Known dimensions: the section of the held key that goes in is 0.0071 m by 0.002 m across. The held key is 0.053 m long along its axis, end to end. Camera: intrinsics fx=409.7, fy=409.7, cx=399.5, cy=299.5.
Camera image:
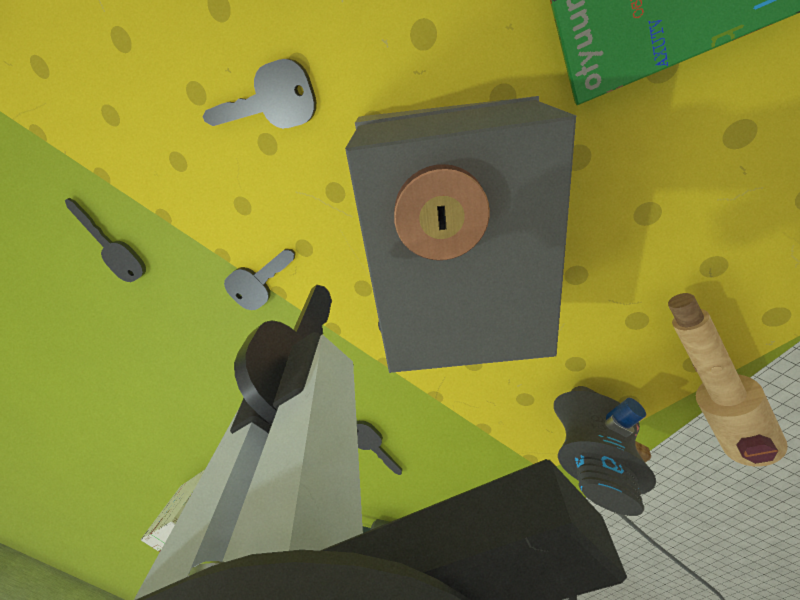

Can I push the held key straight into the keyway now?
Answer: Not yet. Tilt the held key's rear end 5° to the far side, pivoting on its tip. Turn it 30° clockwise, as seen from its rear end. Move the held key 31.7 mm right and 21.9 mm to the near side. Then push it straight in.

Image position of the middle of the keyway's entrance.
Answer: [441, 218]

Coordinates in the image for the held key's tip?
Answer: [324, 290]

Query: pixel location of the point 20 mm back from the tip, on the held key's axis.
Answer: [311, 325]

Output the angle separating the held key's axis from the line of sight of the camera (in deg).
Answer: 27°

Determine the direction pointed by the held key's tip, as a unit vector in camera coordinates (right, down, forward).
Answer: [0.00, -0.45, 0.89]

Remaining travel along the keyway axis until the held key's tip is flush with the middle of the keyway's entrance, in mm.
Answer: 10.5 mm

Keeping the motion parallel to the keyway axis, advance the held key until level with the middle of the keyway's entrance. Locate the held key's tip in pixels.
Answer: [329, 273]

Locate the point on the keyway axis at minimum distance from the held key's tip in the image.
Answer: [445, 231]
